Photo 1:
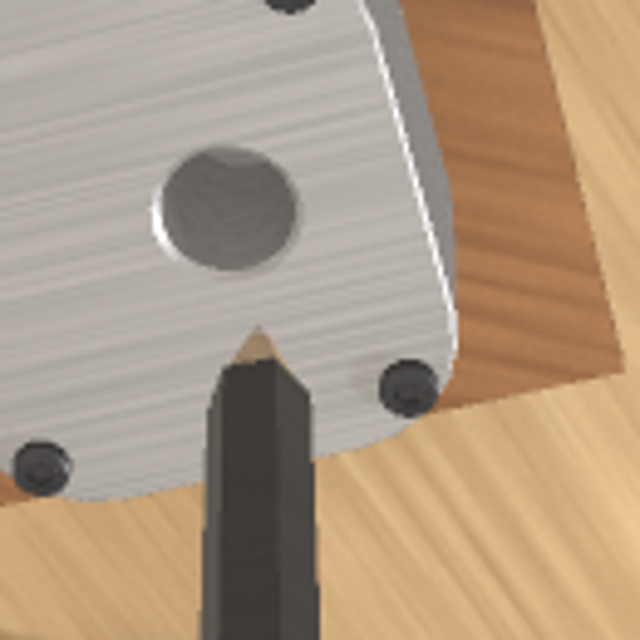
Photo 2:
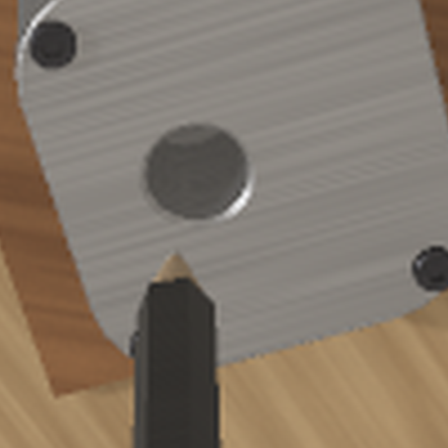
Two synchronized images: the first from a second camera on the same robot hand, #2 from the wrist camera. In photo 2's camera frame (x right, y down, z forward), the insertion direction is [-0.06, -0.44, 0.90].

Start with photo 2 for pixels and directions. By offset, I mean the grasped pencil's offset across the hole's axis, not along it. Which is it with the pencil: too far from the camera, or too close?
Too close to the camera, 0.8 mm.
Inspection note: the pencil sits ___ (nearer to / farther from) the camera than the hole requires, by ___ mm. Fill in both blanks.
Nearer to, 0.8 mm
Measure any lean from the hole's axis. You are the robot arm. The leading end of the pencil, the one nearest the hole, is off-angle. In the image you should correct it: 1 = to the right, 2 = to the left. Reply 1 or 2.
2
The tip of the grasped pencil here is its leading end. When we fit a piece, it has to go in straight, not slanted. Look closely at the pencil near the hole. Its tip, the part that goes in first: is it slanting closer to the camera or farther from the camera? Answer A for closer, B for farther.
A
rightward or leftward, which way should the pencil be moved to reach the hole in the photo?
rightward
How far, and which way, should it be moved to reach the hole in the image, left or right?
3.5 mm right
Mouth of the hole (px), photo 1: x=227, y=214
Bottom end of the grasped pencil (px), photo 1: x=258, y=329
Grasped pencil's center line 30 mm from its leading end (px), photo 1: x=259, y=529
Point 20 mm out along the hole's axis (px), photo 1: x=212, y=328
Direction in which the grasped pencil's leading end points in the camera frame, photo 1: [0.00, -0.47, 0.88]
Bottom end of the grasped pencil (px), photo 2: x=175, y=252
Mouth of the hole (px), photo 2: x=197, y=176
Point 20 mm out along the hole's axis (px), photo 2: x=210, y=257
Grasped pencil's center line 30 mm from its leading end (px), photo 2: x=176, y=412
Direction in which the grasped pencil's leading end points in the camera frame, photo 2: [0.00, -0.47, 0.88]
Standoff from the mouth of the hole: 1.93 cm
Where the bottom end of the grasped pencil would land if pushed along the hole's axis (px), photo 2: x=165, y=173
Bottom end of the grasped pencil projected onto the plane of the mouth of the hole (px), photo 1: x=269, y=219
